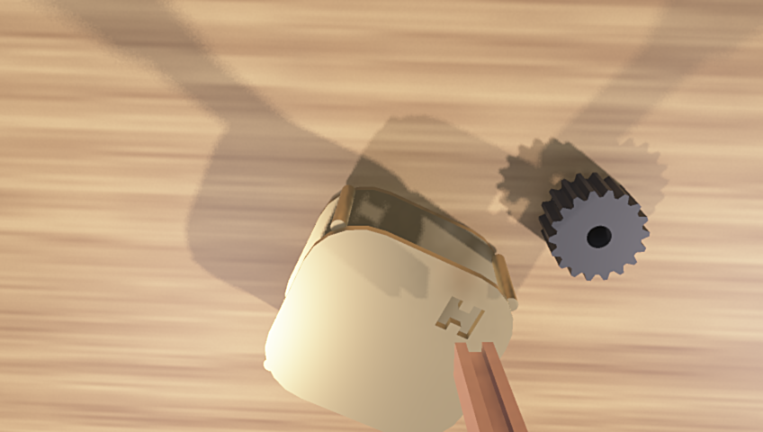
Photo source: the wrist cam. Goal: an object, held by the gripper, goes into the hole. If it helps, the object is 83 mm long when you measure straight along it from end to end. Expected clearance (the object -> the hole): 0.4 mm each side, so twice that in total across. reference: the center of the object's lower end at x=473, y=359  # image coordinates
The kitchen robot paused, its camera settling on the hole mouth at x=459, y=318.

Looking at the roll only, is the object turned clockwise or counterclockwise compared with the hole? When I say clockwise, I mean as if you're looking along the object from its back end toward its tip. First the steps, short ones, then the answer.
Across its tip, its midline runs from x=454, y=359 to x=492, y=358
Matched to the hole, that would run from x=456, y=352 to x=489, y=365
So it's rolled about 26° counterclockwise
Answer: Counterclockwise

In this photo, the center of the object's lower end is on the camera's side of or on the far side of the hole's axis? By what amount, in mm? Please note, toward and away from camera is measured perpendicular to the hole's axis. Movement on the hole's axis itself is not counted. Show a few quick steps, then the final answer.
Tip at x=473, y=359, hole at x=459, y=318
Gap along the axis ≈ 21.2 mm
Pushed straight in, it lands at x=467, y=320
Its miss has a component of 3.6 px away from the camera
Scale that way ≈ 2.7 px/mm
Offset = 3.6 / 2.7 = 1.3 mm
Answer: Far side, 1.3 mm

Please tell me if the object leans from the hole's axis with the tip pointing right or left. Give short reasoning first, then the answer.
Tip at x=473, y=359
30 mm back along its center line: x=493, y=423
If it were straight, that would be at x=483, y=429
The difference has a component of 10.6 px right
At about 4.07 px/mm, that's 10.6 / 4.07 = 2.6 mm
Its back end leans asin(2.6 / 30) = 5° that way, so its tip points left
Answer: Left

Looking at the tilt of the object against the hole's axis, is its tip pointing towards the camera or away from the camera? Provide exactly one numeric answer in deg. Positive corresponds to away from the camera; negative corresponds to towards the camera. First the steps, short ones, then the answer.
If it were straight, the object would be seen about 35° from end-on
It's seen about 33° from end-on
Its back end leans 35 - 33 = 2° towards the camera, so its tip points away from the camera
Answer: +2

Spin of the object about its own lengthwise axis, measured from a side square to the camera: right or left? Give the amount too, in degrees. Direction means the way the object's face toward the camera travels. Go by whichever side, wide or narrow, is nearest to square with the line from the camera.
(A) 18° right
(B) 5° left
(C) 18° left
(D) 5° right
A

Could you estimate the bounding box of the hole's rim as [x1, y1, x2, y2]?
[435, 297, 484, 338]

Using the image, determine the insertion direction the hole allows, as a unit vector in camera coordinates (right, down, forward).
[0.04, -0.37, 0.93]

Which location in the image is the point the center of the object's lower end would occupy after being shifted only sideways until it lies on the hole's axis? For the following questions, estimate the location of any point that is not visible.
x=464, y=356
